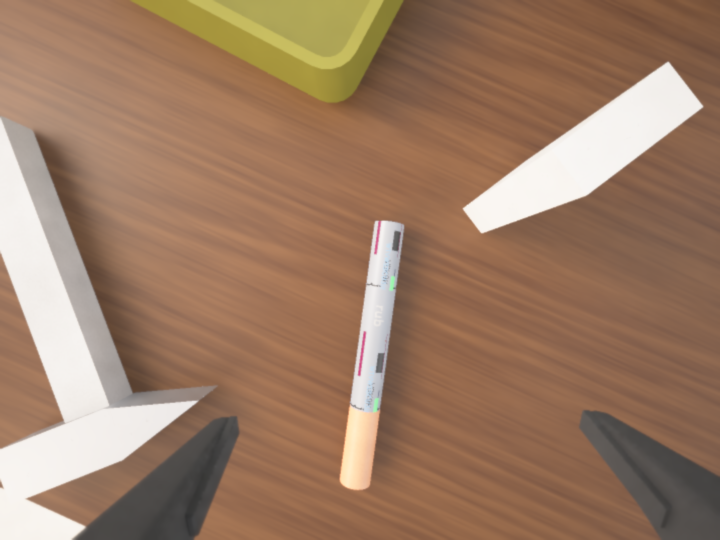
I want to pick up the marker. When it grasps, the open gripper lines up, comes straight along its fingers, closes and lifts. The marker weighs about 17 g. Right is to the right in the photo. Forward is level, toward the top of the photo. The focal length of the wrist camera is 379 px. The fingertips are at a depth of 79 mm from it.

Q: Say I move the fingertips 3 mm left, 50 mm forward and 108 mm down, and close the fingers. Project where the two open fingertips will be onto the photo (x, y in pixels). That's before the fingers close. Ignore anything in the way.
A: (302, 238) and (446, 236)

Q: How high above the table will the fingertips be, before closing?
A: 27 mm

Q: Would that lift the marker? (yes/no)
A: no
